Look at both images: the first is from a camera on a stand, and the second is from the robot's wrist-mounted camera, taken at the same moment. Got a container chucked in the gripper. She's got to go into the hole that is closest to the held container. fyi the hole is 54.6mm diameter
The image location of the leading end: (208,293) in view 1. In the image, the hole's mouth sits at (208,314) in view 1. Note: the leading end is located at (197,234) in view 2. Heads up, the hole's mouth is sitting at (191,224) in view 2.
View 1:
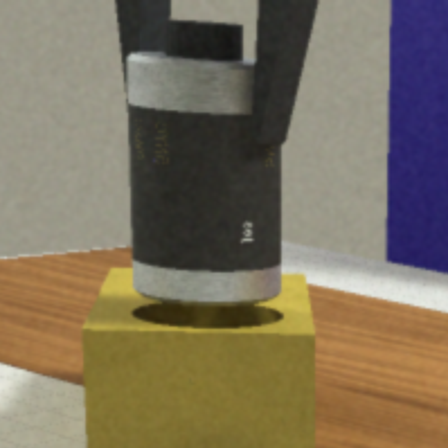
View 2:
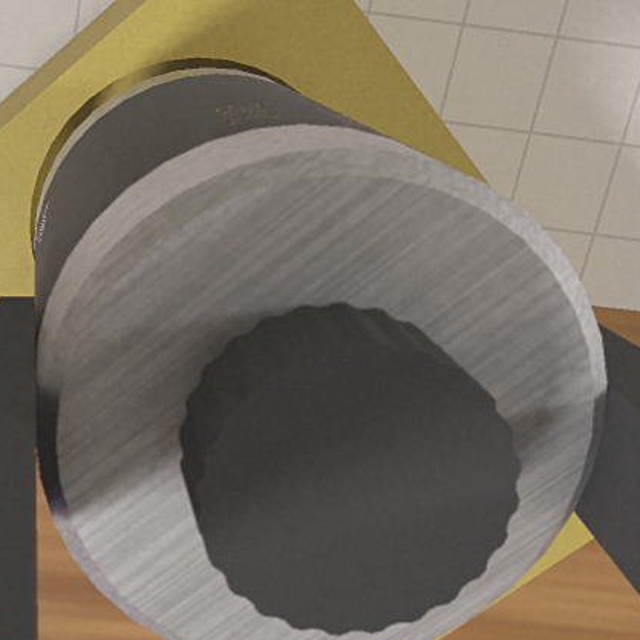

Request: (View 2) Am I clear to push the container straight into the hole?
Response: Yes. It's lined up and straight, so guide it straight in.

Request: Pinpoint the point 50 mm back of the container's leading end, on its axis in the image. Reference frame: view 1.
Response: (206,155)

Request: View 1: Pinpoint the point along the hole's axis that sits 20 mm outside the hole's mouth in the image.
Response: (207,260)

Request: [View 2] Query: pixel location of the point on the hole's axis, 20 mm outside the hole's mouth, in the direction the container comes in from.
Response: (208,252)

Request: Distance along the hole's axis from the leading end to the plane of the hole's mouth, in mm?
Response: 8 mm

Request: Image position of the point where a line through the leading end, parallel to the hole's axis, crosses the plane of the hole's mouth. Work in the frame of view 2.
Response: (191,223)

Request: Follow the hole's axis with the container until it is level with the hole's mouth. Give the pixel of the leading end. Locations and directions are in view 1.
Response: (208,314)

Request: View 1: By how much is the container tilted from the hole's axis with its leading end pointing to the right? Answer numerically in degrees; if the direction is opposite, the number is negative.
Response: 0
